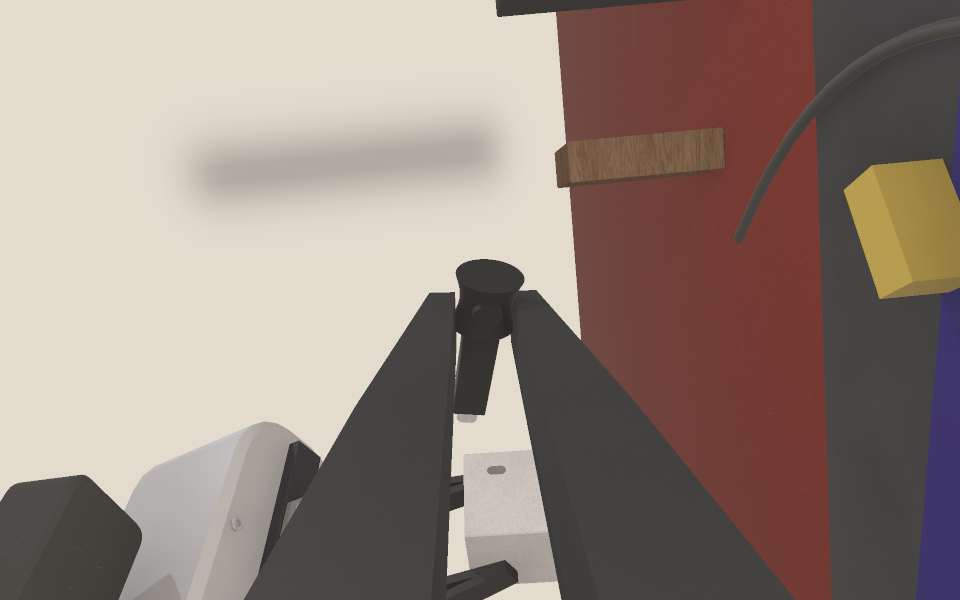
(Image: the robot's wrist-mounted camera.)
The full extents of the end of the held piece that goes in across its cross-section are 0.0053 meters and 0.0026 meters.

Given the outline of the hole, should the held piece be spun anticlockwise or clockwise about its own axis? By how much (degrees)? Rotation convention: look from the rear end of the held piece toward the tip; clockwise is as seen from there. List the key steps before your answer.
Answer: Across its tip, its midline runs from (456, 418) to (476, 419)
Matched to the hole, that would run from (456, 418) to (476, 419)
So it's rolled about 0°
=> 0 degrees
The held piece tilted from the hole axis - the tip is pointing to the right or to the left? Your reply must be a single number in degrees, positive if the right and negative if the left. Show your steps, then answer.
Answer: Tip at (466, 418)
30 mm back along its center line: (479, 337)
If it were straight, that would be at (456, 337)
The difference has a component of 23.3 px to the right
At about 4.29 px/mm, that's 23.3 / 4.29 = 5.4 mm
Its rear end leans asin(5.4 / 30) = 10° that way, so its tip points to the left
=> -10
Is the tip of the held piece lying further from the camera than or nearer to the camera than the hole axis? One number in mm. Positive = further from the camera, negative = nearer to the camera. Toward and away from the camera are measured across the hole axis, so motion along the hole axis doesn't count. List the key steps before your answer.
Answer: Tip at (466, 418), hole at (496, 470)
Gap along the axis ≈ 26.1 mm
Pushed straight in, it lands at (473, 474)
Its miss has a component of 2.2 px nearer to the camera
Scale that way ≈ 2.96 px/mm
Offset = 2.2 / 2.96 = 0.7 mm
=> -0.7
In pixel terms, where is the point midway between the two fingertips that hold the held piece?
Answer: (483, 315)
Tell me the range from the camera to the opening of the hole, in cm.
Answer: 18.7 cm
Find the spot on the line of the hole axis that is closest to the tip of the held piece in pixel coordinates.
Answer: (491, 413)
